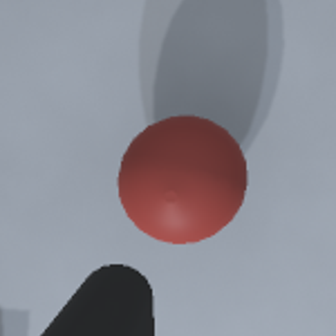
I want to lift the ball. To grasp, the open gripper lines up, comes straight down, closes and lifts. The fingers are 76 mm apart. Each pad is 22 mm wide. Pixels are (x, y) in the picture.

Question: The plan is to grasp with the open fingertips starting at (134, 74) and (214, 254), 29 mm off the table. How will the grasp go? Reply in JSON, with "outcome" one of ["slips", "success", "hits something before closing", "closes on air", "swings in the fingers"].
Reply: {"outcome": "success"}
